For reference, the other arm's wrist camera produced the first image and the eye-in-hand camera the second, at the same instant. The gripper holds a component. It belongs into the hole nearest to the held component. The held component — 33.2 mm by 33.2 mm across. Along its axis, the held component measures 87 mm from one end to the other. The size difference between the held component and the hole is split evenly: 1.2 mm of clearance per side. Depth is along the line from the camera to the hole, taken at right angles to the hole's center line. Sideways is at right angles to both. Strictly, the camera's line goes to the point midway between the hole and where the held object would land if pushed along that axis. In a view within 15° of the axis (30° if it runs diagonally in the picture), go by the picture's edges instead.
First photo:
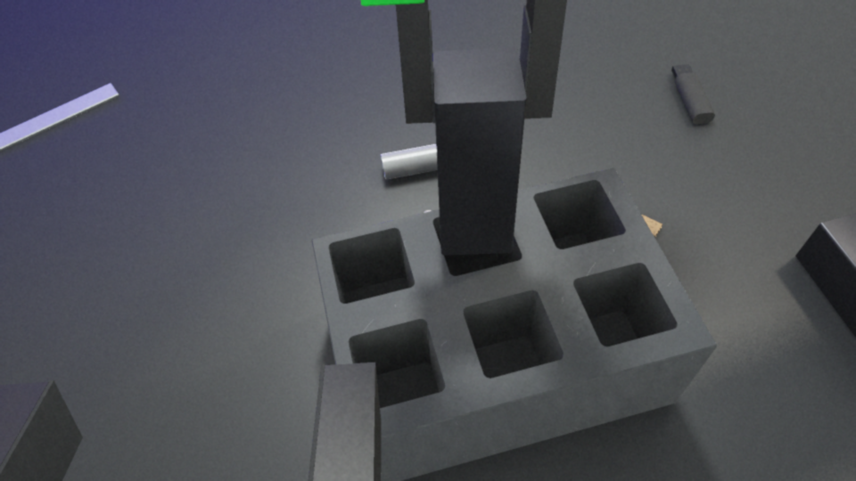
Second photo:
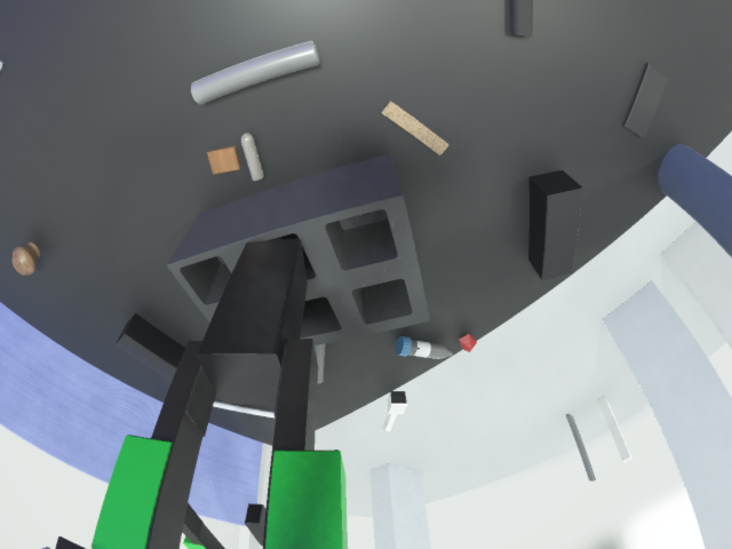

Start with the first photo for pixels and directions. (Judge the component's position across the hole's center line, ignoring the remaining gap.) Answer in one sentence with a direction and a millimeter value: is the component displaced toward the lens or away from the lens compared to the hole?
It is displaced 3 mm away from the lens.
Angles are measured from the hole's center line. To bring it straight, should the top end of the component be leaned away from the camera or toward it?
Lean it 5.4 degrees toward the camera.
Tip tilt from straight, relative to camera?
5.4° toward the camera.
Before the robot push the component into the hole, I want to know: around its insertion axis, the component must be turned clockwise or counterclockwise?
Counterclockwise
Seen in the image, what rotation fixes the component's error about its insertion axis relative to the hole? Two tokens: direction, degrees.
anticlockwise 13.8
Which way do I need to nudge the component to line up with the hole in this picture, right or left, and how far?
Right, 1 mm
